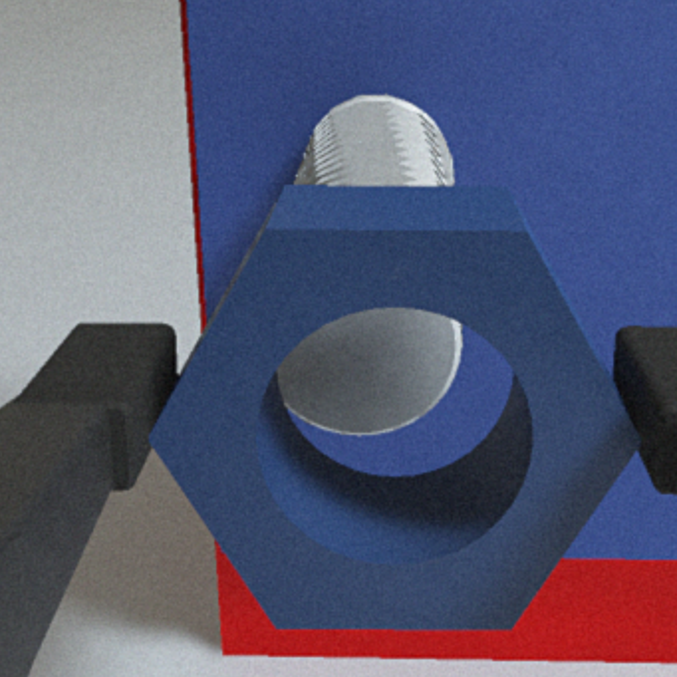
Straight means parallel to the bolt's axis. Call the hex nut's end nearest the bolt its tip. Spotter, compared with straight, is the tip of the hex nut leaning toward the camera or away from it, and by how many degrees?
Away from the camera, 6.8°

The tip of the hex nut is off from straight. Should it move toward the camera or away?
toward

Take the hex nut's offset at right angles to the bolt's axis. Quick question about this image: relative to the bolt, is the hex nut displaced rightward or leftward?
It's displaced rightward.

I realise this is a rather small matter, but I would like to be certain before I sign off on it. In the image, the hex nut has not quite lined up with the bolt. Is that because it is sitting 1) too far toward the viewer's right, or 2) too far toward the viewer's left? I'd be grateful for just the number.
1

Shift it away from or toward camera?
Away

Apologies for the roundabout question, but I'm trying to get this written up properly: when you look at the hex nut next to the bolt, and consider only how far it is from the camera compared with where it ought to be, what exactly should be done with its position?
Move it farther from the camera
